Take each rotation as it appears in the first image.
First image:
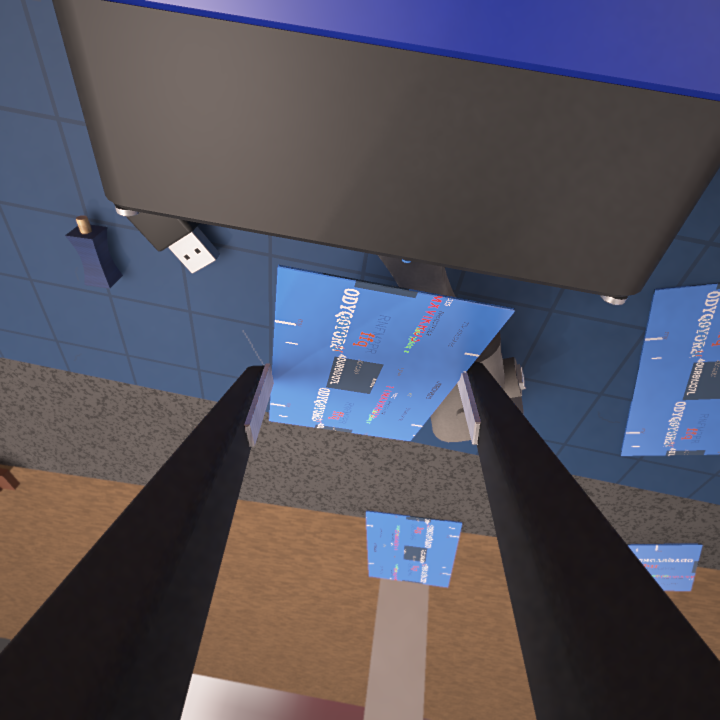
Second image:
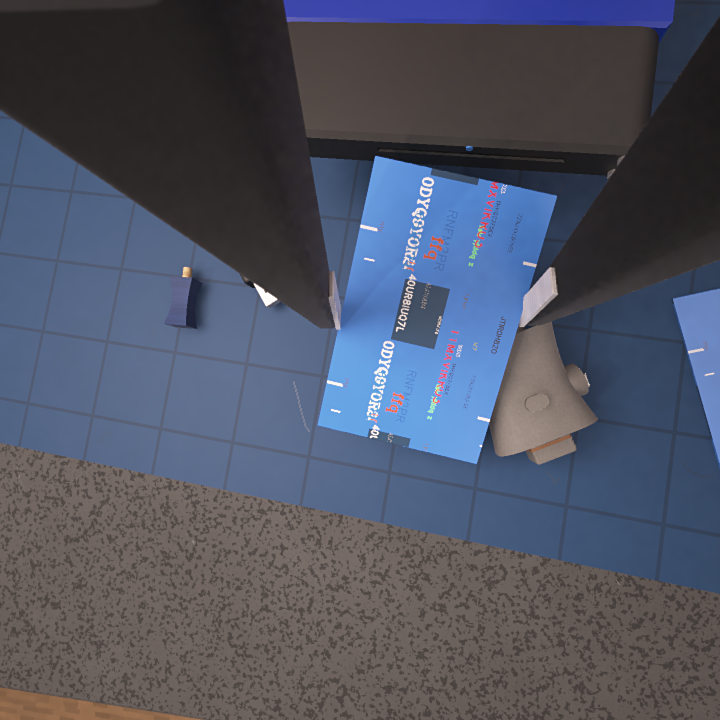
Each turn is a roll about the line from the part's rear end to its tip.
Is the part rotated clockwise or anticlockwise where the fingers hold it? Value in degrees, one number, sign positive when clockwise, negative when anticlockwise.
+4.0
